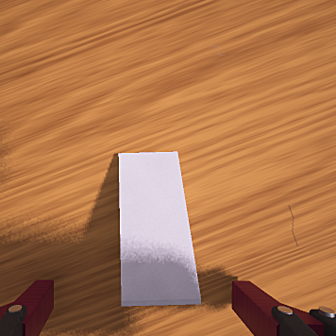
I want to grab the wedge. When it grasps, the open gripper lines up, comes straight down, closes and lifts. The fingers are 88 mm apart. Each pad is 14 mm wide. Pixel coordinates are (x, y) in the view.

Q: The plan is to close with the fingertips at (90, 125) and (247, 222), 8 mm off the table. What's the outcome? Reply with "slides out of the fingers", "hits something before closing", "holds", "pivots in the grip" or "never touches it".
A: slides out of the fingers
